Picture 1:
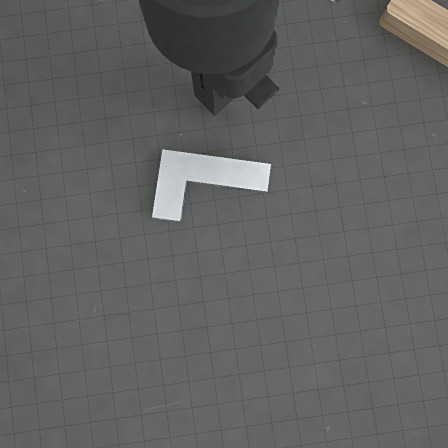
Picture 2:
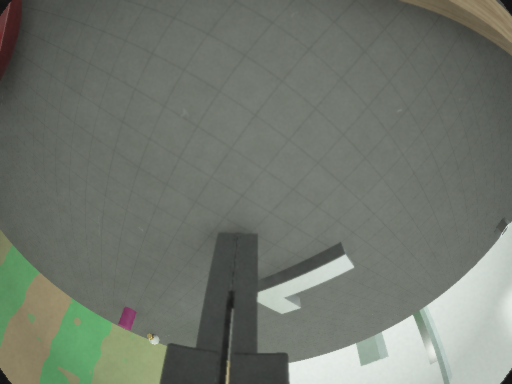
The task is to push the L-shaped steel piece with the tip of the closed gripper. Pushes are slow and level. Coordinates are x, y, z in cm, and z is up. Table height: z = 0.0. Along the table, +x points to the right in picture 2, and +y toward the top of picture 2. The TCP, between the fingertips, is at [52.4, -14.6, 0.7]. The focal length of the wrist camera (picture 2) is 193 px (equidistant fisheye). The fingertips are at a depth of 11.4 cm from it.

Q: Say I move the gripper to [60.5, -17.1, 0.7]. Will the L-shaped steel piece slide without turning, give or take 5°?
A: No
